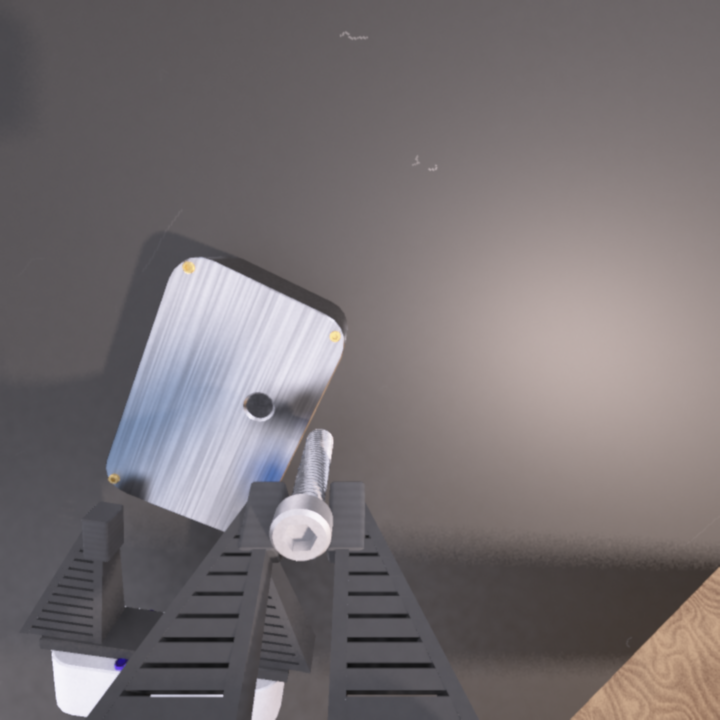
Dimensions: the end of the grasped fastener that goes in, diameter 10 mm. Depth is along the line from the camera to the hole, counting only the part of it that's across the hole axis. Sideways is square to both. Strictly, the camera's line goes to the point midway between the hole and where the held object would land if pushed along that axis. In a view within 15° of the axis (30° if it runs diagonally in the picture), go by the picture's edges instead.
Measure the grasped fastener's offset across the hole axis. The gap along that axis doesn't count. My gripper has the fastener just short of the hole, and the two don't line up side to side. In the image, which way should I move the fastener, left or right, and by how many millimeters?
Left, 26.2 mm
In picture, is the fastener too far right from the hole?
Yes
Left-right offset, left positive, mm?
-26.2 mm
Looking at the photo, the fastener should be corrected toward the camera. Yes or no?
Yes
